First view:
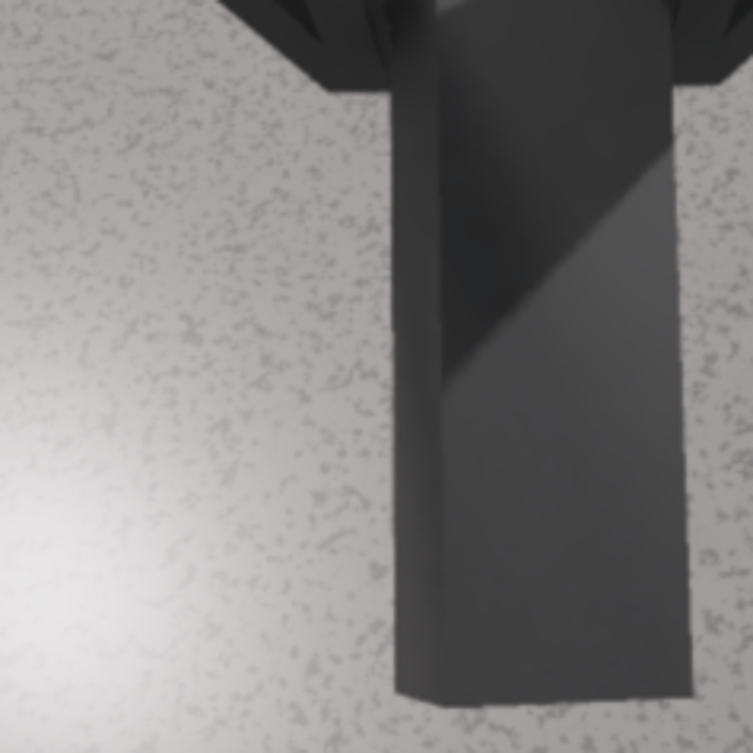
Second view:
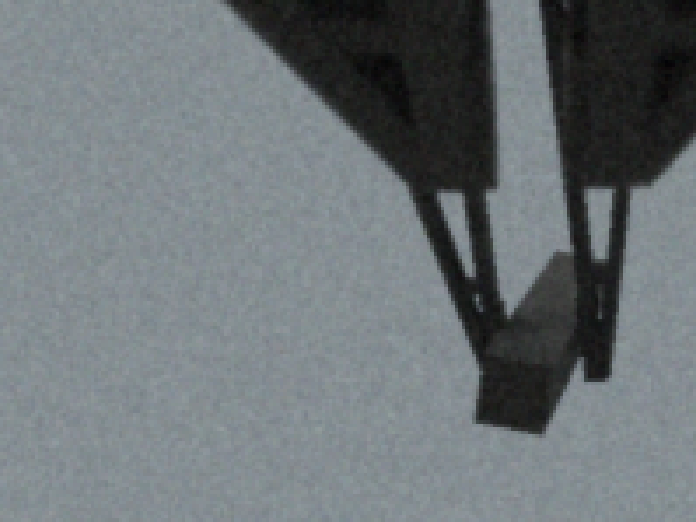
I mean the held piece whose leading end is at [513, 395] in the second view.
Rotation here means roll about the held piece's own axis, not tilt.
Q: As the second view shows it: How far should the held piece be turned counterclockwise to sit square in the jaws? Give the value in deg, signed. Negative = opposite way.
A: +17

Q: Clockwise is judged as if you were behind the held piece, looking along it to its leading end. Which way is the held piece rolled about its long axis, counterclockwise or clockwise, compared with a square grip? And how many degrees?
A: 17° counterclockwise
